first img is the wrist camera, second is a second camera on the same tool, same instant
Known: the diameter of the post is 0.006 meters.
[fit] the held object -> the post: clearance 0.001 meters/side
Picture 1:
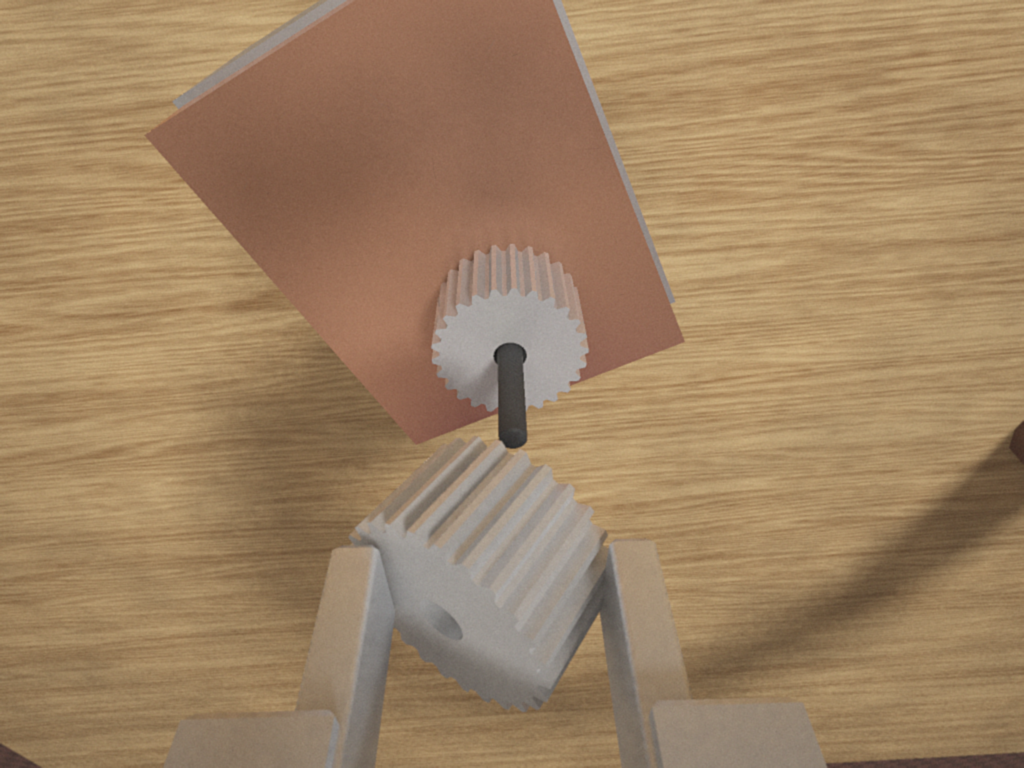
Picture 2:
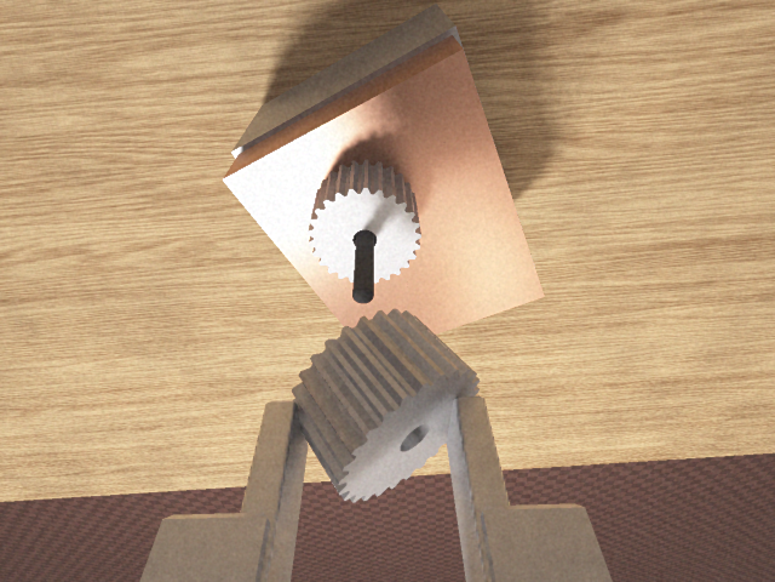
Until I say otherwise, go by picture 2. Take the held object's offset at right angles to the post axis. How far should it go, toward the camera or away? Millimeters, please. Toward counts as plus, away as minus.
+3.2 mm
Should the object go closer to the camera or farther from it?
Closer
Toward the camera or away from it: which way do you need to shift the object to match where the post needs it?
Toward
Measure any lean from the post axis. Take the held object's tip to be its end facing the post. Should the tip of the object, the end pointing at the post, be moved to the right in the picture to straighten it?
Yes
